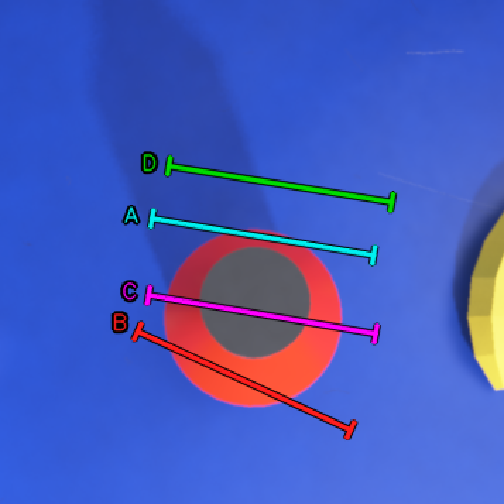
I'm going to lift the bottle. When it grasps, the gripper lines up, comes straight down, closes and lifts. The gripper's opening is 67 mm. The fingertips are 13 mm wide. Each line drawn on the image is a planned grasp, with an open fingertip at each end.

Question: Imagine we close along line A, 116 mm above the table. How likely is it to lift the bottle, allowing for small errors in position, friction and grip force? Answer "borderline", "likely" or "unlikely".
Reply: unlikely
